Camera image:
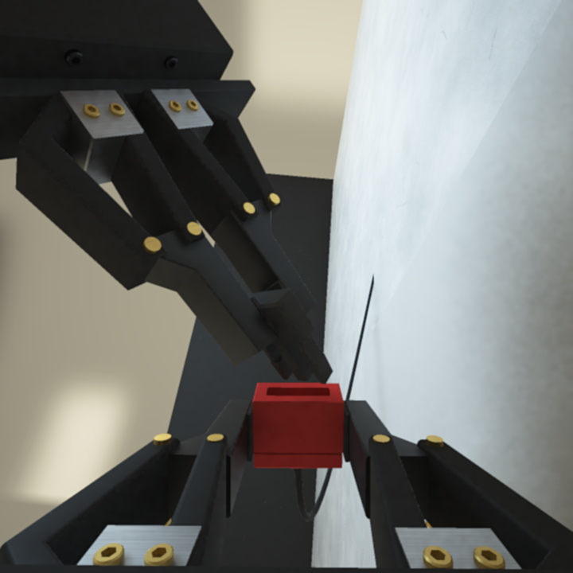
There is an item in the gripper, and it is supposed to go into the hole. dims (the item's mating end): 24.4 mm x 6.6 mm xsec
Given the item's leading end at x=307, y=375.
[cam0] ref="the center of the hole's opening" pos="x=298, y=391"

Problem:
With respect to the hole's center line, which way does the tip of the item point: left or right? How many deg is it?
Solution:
Right, 28°
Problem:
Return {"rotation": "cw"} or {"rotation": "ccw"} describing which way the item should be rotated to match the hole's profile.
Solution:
{"rotation": "ccw"}
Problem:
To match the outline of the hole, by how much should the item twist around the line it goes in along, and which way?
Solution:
Anticlockwise, 38°.
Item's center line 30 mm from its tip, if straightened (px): x=307, y=299
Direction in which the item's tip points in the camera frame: [0.47, 0.79, 0.38]
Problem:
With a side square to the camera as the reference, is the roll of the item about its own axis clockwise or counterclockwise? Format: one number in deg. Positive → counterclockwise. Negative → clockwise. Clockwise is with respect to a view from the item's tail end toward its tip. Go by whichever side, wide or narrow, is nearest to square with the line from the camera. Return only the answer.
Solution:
36
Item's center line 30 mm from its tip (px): x=268, y=316
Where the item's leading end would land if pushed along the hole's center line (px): x=307, y=391
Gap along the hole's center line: 6.9 mm
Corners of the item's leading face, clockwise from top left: x=291, y=367, x=333, y=370, x=325, y=384, x=283, y=379
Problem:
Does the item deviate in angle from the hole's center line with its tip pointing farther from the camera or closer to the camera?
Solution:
Farther
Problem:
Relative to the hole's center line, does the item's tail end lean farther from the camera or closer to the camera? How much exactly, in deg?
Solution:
Closer, 16°
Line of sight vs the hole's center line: 63°
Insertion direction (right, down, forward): [0.00, 0.98, 0.18]
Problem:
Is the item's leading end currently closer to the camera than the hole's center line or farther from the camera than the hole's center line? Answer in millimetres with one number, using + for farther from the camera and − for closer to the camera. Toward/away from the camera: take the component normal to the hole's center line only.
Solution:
-0.1
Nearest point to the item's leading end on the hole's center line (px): x=298, y=375
